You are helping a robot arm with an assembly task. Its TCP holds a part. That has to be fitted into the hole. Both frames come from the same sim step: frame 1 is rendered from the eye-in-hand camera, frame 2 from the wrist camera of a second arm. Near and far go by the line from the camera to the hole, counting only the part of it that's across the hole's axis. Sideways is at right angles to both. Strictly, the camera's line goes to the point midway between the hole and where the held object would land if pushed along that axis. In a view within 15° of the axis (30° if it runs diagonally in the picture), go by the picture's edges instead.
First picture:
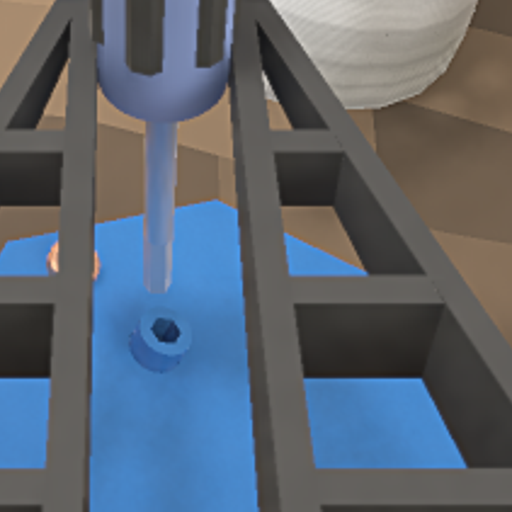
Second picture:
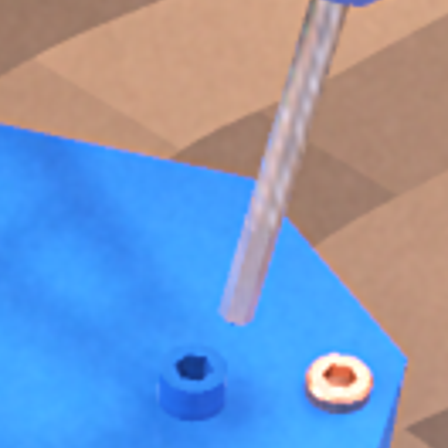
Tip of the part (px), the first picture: (156, 284)
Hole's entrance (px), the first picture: (166, 330)
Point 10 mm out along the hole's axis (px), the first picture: (193, 285)
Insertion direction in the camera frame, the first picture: [-0.30, 0.68, 0.66]
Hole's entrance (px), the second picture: (193, 367)
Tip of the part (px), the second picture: (234, 318)
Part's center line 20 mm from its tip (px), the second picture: (291, 128)
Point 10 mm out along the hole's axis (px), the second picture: (198, 291)
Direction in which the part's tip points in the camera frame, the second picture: [-0.23, 0.76, 0.60]
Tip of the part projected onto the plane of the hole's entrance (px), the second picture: (231, 362)
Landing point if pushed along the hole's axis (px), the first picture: (141, 311)
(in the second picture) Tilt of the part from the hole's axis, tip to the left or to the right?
Left
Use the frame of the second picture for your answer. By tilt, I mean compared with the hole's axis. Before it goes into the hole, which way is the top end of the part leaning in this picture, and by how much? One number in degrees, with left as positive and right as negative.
-11°
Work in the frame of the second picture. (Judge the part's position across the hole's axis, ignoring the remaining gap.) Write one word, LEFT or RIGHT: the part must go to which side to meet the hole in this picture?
LEFT
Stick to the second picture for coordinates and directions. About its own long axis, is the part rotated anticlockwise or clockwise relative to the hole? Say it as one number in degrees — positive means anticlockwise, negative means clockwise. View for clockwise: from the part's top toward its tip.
0
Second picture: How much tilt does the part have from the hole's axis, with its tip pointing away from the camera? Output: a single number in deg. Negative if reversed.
-14
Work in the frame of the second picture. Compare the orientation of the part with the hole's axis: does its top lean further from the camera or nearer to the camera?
Further
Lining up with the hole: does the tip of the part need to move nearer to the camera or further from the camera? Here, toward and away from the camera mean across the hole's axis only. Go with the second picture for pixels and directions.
Nearer
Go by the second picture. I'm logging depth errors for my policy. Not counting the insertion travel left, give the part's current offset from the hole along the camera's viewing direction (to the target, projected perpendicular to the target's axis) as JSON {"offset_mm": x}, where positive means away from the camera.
{"offset_mm": 1.0}
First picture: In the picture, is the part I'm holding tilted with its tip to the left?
No
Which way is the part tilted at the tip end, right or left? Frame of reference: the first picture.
Right
